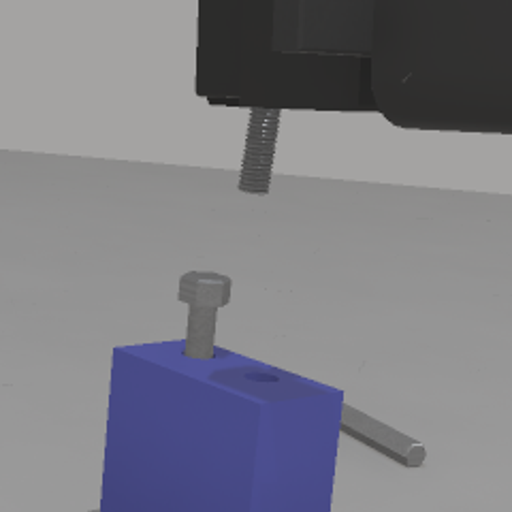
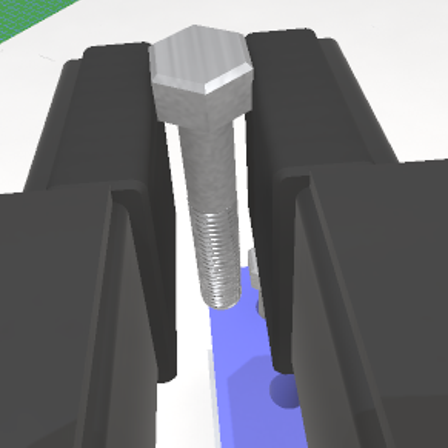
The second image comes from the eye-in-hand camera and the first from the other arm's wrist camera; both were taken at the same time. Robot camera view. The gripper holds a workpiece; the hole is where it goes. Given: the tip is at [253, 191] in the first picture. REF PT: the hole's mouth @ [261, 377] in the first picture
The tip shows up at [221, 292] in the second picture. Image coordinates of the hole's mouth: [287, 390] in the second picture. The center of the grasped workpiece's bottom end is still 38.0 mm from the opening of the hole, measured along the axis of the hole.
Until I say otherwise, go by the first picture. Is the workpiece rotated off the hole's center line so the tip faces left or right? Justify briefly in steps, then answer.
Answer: Tip at [253, 191]
10 mm back along its center line: [261, 138]
If it were straight, that would be at [258, 137]
The difference has a component of 3.1 px right
At about 5.46 px/mm, that's 3.1 / 5.46 = 0.6 mm
Its top leans asin(0.6 / 10) = 3° that way, so its tip points left
Final answer: left
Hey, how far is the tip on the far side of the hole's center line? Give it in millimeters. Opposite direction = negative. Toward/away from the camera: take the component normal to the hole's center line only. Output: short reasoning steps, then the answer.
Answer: The first picture: tip at [253, 191], hole at [261, 377]
The second picture: tip at [221, 292], hole at [287, 390]
Let g be the gap along the axis, d the offset away from the first picture's camera, and s the offset to the right in the first picture
s ≈ -5.2 mm
In the first picture it looks 34.1 mm out along the axis: 0.97 g + 0.25 d = 34.1
In the second picture it looks 12.1 mm out along the axis: 0.46 g + 0.75 d - 0.47 s = 12.1
Solving: g = 37.8 mm, d = -10.3 mm
Final answer: -10.3
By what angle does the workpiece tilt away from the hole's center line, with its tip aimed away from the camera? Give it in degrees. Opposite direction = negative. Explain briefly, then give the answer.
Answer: If it were straight, the workpiece would be seen about 83° from end-on
It's seen about 78° from end-on
Its top leans 83 - 78 = 5° towards the camera, so its tip points away from the camera
Final answer: +5
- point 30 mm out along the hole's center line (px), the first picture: [276, 227]
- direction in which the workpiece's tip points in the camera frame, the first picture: [-0.13, 0.95, 0.28]
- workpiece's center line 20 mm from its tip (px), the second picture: [213, 205]
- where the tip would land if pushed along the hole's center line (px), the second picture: [231, 416]
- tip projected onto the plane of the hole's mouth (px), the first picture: [233, 388]
